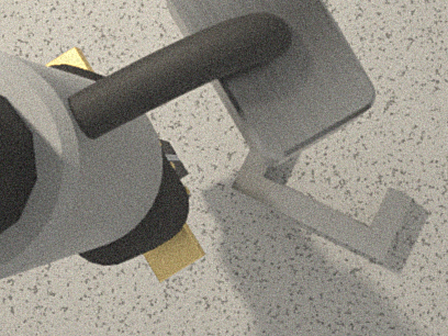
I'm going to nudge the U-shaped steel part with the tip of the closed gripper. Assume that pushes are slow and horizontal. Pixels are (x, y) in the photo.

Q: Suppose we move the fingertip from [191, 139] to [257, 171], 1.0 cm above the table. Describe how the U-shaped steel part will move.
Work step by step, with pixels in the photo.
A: In the photo, it goes mostly right.
The center of mass is at [318, 201].
The push's line passes through the center of mass.
Pushing right, through the center of mass, slides it with almost no turn.
Answer: It slides along with almost no turn.
